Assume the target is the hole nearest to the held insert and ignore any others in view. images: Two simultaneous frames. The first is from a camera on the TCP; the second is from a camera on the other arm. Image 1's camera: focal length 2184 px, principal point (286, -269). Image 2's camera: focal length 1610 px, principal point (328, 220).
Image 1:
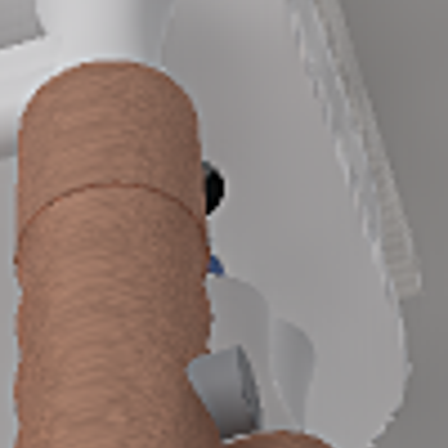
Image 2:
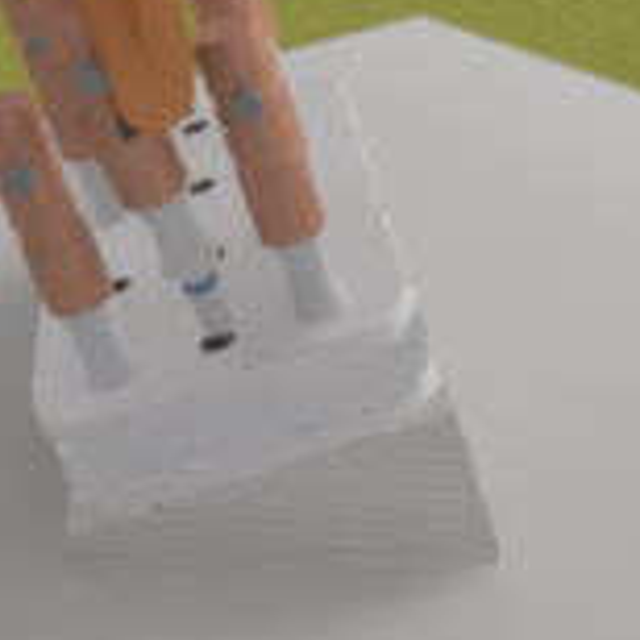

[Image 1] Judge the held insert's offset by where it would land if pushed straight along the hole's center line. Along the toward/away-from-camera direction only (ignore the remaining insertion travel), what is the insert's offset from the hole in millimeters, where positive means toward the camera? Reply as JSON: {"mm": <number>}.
{"mm": 1.0}
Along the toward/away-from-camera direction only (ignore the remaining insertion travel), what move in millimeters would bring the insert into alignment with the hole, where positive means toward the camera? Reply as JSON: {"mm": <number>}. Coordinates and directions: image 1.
{"mm": -1.0}
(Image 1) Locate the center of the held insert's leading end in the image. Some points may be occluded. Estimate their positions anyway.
(153, 198)
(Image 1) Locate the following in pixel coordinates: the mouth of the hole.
(182, 190)
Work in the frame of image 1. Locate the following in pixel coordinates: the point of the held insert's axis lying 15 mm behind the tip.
(197, 326)
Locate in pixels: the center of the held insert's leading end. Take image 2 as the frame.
(221, 324)
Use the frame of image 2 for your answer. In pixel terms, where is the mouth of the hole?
(217, 341)
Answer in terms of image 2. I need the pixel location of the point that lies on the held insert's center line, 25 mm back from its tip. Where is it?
(170, 220)
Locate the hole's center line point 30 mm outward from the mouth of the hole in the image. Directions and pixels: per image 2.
(160, 197)
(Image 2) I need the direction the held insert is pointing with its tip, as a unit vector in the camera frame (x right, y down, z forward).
[0.31, 0.75, 0.59]
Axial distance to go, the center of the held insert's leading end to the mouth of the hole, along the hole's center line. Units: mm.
1.8 mm
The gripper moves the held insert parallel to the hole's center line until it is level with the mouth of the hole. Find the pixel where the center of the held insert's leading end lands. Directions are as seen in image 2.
(224, 333)
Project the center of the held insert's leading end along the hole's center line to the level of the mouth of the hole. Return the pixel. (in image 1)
(152, 183)
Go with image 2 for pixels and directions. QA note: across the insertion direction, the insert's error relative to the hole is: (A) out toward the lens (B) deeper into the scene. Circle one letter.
B
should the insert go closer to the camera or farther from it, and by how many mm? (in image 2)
closer to the camera, 1.8 mm
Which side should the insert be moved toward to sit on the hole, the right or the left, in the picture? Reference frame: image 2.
left
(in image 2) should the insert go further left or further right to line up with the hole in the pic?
further left
